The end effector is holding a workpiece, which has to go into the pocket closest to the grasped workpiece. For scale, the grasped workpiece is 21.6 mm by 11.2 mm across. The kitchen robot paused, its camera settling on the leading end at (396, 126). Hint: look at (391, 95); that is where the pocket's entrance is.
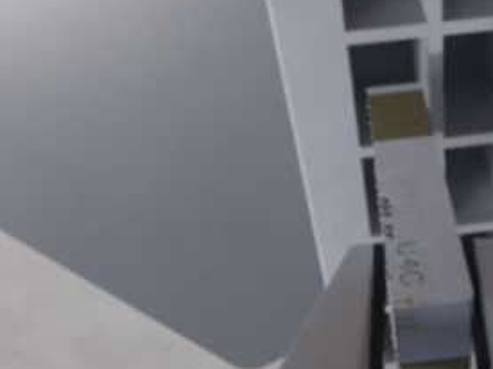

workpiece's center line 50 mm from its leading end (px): (429, 320)
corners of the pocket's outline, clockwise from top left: (346, 45), (428, 36), (431, 140), (359, 148)
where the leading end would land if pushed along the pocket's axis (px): (391, 99)
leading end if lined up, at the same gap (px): (396, 122)
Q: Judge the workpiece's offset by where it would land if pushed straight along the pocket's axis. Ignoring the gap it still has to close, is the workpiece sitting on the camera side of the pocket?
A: No
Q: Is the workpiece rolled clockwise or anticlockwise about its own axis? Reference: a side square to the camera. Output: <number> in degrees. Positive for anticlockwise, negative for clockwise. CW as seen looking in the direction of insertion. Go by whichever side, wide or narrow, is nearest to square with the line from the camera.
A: -4.4
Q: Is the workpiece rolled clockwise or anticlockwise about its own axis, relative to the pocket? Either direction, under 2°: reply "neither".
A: neither
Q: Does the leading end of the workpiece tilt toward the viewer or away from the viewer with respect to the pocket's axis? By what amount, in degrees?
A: toward, 0.2°
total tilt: 0.4°
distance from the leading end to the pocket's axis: 1.0 mm
